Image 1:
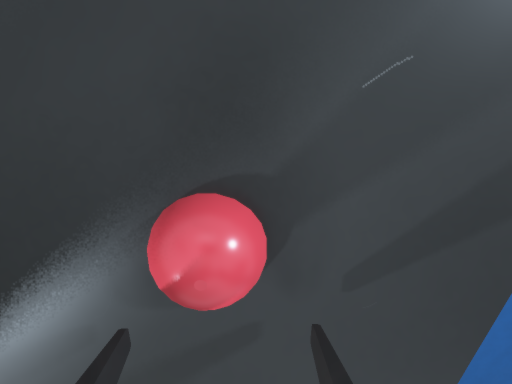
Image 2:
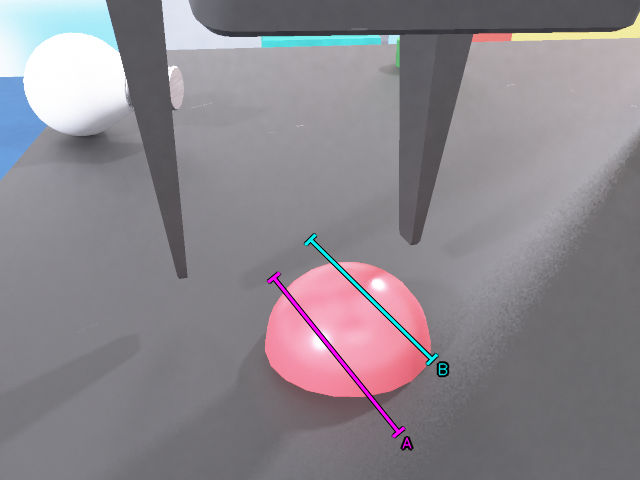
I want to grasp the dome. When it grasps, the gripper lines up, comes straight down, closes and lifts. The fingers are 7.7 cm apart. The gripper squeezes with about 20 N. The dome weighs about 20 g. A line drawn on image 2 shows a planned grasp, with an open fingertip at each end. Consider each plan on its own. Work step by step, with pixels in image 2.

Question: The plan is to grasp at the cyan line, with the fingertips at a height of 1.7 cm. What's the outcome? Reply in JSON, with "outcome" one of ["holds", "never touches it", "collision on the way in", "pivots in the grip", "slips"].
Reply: Open fingertips: (310, 239) and (432, 359)
Way in: clear.
The fingers overlap it by 0.9 cm from their tips.
They meet a corner or a slope.
That's too steep for friction to hold.
Answer: {"outcome": "slips"}

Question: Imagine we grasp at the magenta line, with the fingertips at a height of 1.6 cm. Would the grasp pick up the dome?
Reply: Open fingertips: (273, 277) and (398, 432)
Way in: clear.
The fingers overlap it by 0.7 cm from their tips.
They meet a corner or a slope.
That's too steep for friction to hold.
Answer: No.
